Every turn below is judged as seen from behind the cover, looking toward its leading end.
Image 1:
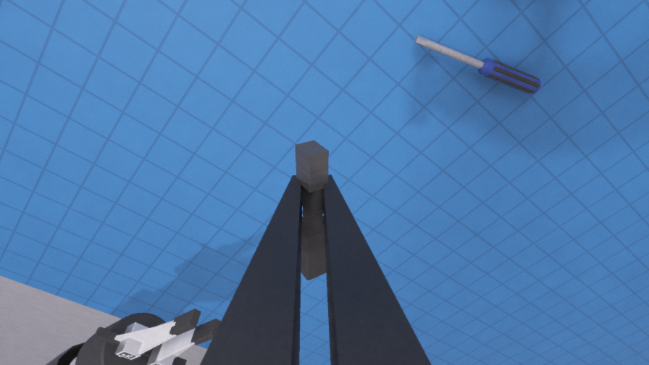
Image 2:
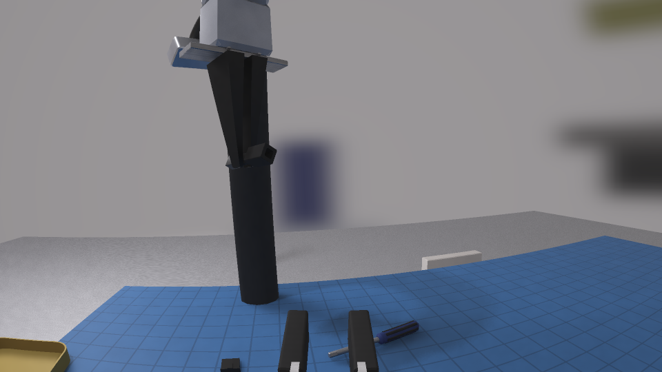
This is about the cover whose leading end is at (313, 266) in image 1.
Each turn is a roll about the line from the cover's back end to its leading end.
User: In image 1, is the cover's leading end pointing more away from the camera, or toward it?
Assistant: Away
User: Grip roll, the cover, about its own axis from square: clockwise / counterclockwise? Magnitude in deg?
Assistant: 29° counterclockwise
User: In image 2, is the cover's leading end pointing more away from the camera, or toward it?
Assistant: Toward
